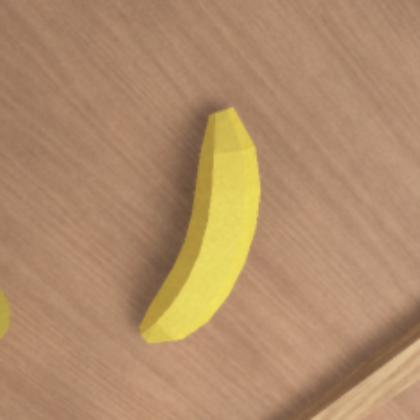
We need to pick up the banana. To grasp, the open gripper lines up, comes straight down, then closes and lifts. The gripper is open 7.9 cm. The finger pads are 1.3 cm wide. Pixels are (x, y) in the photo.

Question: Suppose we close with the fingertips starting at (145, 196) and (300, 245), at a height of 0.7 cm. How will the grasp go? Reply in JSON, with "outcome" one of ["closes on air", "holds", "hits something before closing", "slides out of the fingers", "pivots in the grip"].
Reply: {"outcome": "holds"}
